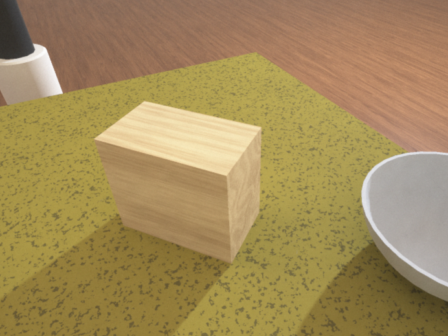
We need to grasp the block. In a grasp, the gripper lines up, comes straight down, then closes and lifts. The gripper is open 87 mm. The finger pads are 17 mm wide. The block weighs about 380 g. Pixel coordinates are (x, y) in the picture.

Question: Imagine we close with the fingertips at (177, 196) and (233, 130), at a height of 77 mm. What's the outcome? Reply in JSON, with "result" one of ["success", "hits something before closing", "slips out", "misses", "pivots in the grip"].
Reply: {"result": "success"}
